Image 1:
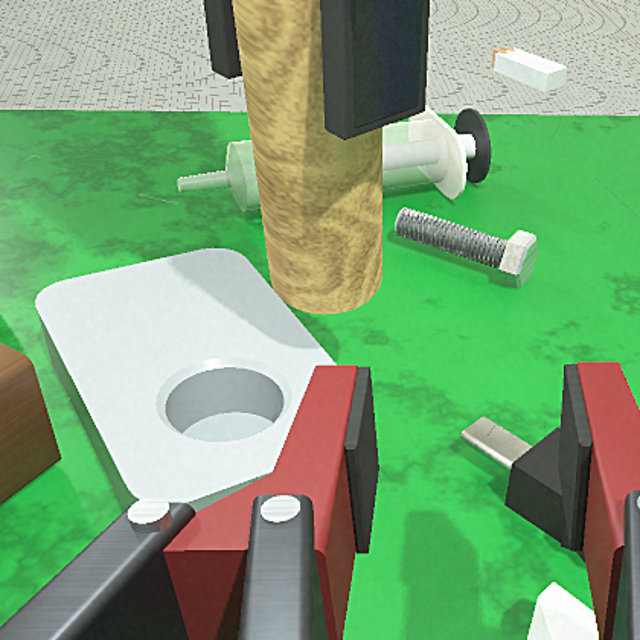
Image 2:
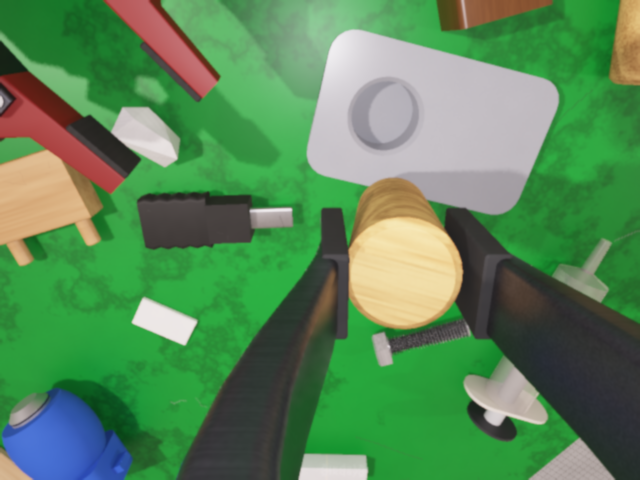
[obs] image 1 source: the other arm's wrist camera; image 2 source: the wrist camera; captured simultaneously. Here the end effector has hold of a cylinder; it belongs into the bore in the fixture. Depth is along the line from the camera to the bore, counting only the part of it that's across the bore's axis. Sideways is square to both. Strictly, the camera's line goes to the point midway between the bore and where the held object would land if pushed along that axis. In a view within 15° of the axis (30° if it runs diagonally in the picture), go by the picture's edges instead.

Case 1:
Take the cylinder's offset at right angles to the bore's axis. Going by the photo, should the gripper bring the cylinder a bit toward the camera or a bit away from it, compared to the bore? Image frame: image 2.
A bit toward the camera, 28.5 mm.

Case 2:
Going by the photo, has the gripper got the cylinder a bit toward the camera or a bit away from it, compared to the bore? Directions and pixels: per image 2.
A bit away from the camera, 28.5 mm.

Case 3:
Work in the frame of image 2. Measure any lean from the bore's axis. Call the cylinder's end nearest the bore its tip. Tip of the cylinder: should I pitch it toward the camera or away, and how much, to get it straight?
Toward, 11.0°
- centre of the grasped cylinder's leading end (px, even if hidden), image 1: (327, 279)
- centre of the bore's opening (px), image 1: (224, 397)
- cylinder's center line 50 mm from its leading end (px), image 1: (314, 91)
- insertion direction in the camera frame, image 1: [-0.10, 0.75, 0.65]
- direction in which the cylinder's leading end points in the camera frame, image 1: [-0.08, 0.61, 0.79]
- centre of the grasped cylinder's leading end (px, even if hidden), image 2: (392, 211)
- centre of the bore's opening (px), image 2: (385, 117)
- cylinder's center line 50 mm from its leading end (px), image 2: (397, 243)
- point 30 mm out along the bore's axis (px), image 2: (397, 130)
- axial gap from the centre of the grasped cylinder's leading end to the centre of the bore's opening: 17.6 mm
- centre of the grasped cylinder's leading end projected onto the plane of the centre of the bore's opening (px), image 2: (386, 197)
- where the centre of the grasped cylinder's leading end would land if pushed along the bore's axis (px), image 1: (328, 339)
